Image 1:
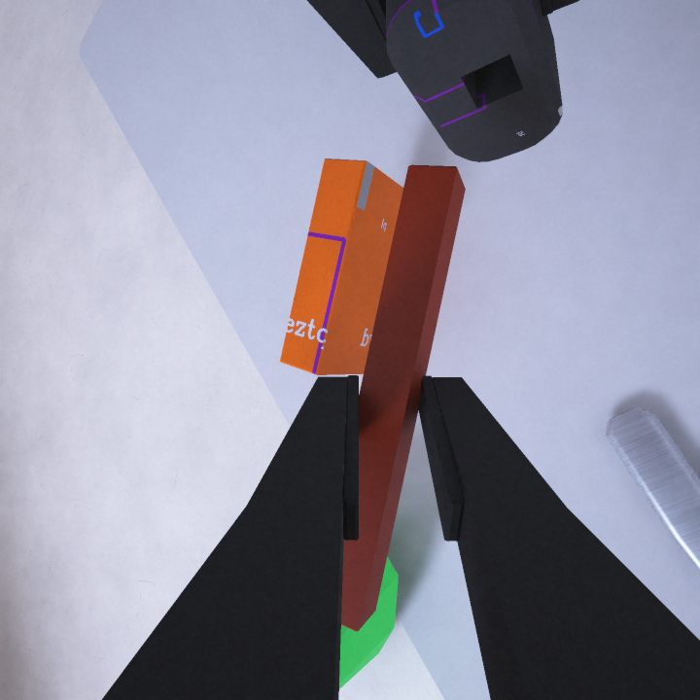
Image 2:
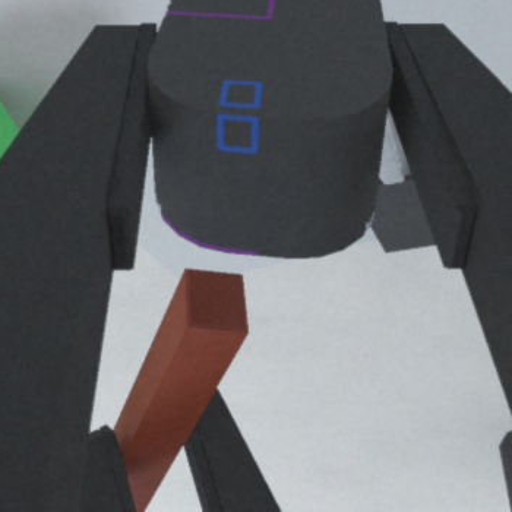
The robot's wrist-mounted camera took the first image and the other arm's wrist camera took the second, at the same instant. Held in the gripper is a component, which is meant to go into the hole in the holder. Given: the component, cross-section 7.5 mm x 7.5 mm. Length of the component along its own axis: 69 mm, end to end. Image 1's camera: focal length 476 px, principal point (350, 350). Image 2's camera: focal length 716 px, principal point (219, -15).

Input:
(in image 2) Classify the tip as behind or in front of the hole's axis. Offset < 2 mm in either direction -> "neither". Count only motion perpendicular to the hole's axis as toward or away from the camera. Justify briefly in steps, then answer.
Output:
Image 2: tip at (217, 297), hole at (290, 142)
Image 1: tip at (438, 175), hole at (492, 83)
Let g be the gap along the axis, d the offset away from image 2's camera, and s the offset to the right in image 2
s ≈ -8.2 mm
In image 2 it looks 18.8 mm out along the axis: 0.78 g - 0.63 d - 0.04 s = 18.8
In image 1 it looks 10.9 mm out along the axis: 0.72 g + 0.68 d - 0.13 s = 10.9
Solving: g = 19.1 mm, d = -5.7 mm
=> In front
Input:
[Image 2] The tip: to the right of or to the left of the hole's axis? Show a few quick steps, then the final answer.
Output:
Tip at (217, 297), hole at (290, 142)
Gap along the axis ≈ 19.0 mm
Pushed straight in, it lands at (216, 175)
Its miss has a component of 73.7 px to the left
Scale that way ≈ 8.99 px/mm
Offset = 73.7 / 8.99 = 8.2 mm
=> Left
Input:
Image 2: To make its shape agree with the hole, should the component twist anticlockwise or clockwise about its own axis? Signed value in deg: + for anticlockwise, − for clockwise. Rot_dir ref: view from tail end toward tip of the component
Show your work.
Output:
Across its tip, its midline runs from (186, 294) to (246, 300)
Matched to the hole, that would run from (187, 288) to (246, 306)
So it's rolled about 12° clockwise
=> +12
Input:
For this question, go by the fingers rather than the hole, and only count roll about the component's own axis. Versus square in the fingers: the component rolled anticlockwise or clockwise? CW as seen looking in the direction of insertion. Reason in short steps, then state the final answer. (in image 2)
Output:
Across its tip, its midline runs from (186, 294) to (246, 300)
Square in the fingers, that would run from (189, 306) to (243, 289)
So it's rolled about 22° anticlockwise
=> Anticlockwise
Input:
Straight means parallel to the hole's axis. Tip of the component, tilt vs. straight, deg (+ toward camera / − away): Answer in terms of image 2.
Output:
7°
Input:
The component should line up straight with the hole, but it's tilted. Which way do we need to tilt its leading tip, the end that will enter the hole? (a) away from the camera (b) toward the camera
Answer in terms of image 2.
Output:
a
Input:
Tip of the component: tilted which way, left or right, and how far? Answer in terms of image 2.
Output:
17° to the right
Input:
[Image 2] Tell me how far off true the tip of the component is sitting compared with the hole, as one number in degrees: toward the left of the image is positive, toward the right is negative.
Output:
-17°
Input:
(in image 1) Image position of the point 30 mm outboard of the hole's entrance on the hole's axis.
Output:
(505, 242)
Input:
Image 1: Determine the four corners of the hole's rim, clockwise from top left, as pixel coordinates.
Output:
(460, 77), (510, 54), (523, 88), (477, 108)
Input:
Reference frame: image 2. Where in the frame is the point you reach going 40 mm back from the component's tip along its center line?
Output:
(142, 444)
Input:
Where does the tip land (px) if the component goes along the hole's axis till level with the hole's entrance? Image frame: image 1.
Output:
(434, 77)
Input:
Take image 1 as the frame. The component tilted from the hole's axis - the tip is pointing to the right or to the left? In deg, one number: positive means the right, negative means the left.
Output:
+15
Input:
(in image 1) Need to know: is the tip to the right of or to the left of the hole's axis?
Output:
Left
